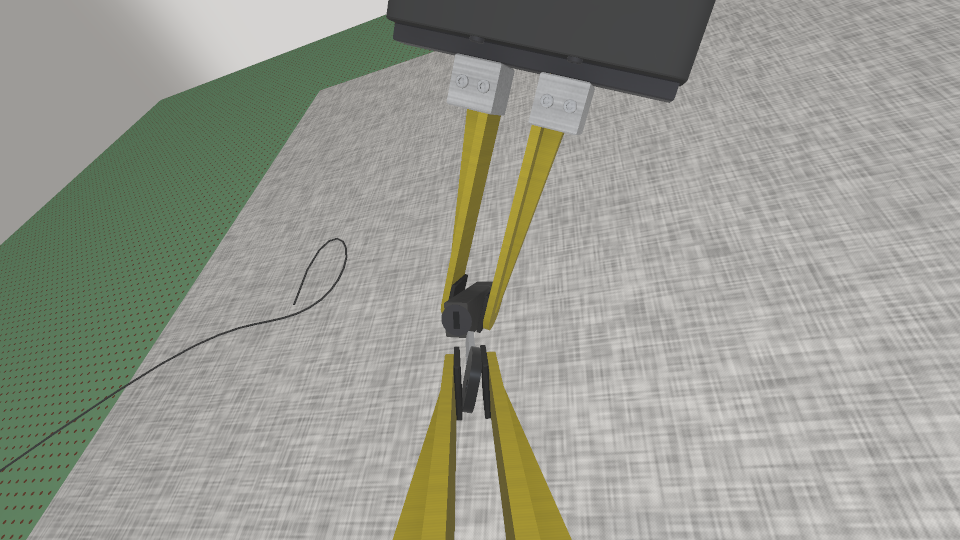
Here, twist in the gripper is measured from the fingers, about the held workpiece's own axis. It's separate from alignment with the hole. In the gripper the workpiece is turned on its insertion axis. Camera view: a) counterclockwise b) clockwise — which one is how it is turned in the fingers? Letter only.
b
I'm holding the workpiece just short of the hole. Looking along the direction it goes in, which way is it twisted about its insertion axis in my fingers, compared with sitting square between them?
Clockwise
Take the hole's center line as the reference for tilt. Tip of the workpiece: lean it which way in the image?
Right
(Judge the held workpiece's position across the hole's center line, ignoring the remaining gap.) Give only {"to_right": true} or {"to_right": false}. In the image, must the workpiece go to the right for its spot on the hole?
{"to_right": false}
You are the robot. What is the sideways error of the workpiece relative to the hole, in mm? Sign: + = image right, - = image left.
+5.4 mm
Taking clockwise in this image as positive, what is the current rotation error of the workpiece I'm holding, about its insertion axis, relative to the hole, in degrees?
+14°
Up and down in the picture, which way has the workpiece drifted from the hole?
Down
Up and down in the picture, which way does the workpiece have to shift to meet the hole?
Up
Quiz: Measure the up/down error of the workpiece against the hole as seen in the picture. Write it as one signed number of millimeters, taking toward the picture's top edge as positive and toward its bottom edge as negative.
-6.1 mm
